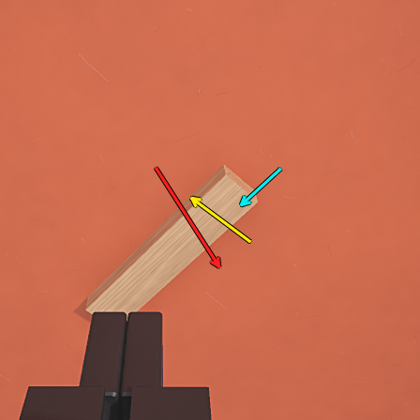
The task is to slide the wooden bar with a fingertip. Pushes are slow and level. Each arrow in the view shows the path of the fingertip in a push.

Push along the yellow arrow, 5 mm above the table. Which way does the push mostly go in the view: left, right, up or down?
left

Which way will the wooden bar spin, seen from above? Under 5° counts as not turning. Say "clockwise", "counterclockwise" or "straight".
counterclockwise
